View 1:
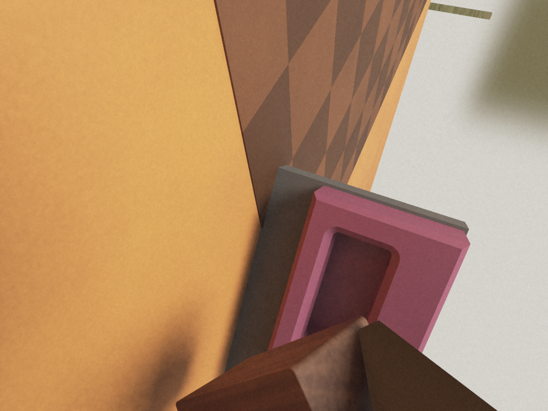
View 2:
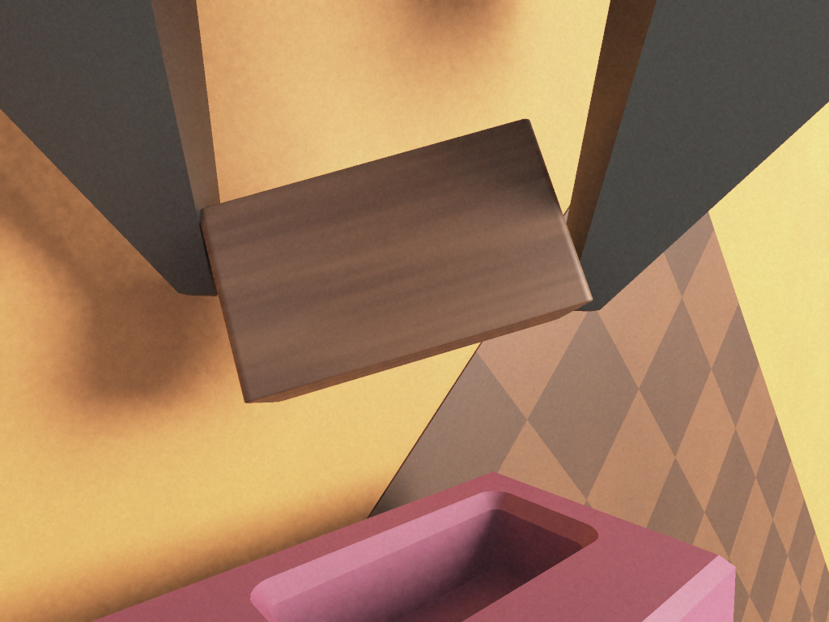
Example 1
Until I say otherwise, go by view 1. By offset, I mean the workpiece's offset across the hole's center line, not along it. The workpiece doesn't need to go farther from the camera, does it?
No, it doesn't.
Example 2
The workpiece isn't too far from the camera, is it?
Yes, it is.
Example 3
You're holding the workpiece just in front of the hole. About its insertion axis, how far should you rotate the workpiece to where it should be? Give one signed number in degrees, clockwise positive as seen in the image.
-39°
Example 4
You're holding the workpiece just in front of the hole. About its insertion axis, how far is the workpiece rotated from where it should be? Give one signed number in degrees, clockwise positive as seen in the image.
+39°
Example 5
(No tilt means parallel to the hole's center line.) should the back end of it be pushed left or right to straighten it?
right
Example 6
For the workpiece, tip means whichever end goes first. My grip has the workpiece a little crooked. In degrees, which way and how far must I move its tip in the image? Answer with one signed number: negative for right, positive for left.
21°
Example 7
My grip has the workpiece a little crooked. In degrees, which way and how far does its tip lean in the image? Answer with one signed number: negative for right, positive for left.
-21°
